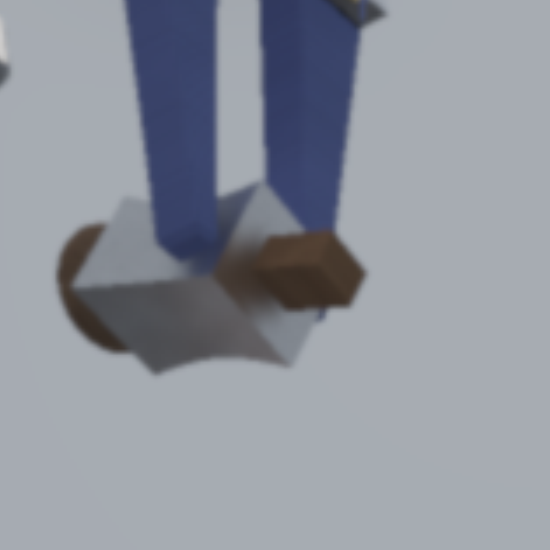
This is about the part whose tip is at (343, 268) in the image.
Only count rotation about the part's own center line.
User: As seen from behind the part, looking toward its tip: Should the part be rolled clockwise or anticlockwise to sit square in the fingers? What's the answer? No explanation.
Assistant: Clockwise
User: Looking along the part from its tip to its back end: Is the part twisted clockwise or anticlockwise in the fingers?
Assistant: Clockwise
